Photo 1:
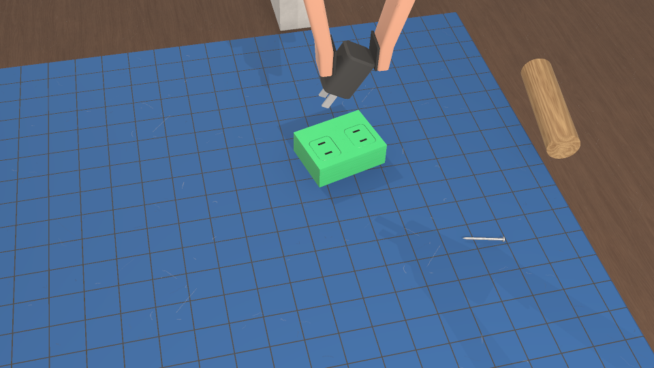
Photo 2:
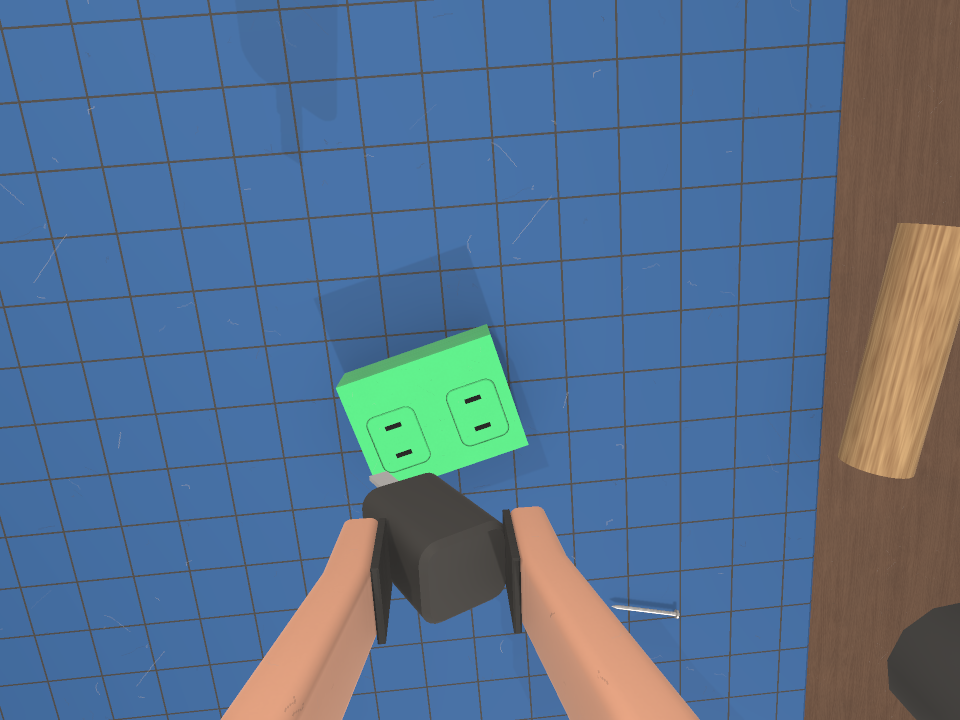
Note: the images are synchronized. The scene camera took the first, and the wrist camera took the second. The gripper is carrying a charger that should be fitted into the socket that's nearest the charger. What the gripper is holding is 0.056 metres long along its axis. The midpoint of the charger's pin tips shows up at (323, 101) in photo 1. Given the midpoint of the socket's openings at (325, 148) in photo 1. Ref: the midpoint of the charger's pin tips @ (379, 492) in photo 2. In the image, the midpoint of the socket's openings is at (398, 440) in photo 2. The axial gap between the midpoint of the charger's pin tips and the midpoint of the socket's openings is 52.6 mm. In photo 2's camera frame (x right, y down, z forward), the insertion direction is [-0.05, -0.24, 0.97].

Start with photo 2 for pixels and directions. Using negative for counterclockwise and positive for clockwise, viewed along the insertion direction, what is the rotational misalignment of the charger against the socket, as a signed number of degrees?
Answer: +17°

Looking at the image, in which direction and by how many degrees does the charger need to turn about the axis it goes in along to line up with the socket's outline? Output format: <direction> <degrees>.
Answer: counterclockwise 17

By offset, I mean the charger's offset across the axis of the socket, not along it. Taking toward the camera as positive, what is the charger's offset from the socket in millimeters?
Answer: 1 mm

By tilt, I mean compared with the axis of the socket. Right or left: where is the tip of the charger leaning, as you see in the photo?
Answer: left

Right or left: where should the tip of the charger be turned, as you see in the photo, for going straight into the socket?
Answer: right
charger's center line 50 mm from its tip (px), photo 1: (356, 57)
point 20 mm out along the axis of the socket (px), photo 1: (325, 131)
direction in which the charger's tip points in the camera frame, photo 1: [-0.52, 0.63, 0.58]
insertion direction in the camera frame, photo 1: [-0.03, 0.67, 0.74]
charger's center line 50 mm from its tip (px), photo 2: (456, 563)
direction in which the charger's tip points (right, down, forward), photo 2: [-0.55, -0.21, 0.81]
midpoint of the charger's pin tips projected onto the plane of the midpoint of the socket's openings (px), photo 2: (392, 436)
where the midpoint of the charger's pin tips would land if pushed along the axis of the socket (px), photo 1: (321, 146)

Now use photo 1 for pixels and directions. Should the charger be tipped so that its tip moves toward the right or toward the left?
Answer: Its tip should move toward the right.

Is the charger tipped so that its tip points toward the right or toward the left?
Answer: Its tip points toward the left.

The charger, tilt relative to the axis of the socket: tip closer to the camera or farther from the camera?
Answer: closer

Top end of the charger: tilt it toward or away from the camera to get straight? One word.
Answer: toward
